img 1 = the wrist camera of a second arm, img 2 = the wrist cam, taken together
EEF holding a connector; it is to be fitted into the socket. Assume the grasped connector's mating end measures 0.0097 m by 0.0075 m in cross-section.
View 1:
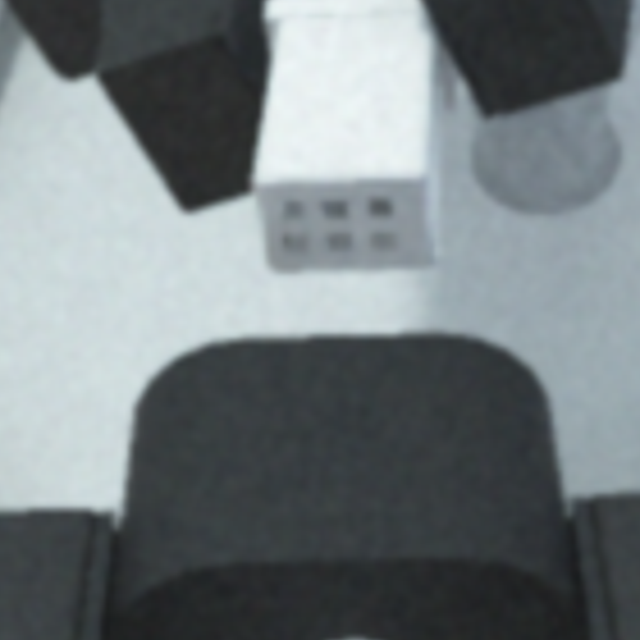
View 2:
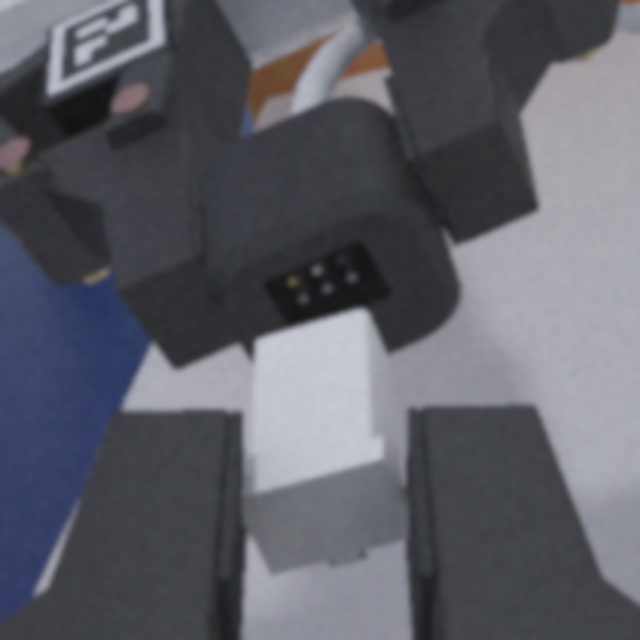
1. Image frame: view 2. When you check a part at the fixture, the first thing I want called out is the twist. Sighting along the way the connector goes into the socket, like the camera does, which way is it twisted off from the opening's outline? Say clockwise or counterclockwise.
clockwise
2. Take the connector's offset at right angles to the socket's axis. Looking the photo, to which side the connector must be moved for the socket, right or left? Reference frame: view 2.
Right
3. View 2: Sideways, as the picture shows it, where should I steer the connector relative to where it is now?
Further right
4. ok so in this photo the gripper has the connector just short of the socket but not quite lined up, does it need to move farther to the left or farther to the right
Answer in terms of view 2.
farther to the right
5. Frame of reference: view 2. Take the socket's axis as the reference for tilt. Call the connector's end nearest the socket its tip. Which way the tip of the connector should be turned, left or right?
It should be turned to the left.
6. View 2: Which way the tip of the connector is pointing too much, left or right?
It points too much to the right.
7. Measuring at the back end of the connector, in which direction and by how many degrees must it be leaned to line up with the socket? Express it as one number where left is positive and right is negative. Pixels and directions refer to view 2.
-7°
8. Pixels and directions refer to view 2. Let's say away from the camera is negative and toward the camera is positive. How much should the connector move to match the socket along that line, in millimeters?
-4.3 mm
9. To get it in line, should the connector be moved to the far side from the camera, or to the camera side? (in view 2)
To the far side from the camera, 4.3 mm.
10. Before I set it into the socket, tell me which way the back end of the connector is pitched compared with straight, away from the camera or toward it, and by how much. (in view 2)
Toward the camera by 5°
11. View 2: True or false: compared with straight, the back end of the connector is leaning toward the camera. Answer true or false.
true
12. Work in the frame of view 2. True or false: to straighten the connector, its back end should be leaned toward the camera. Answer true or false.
false
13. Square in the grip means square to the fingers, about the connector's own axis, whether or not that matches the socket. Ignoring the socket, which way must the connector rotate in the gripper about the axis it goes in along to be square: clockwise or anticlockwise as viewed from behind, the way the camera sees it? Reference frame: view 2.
clockwise
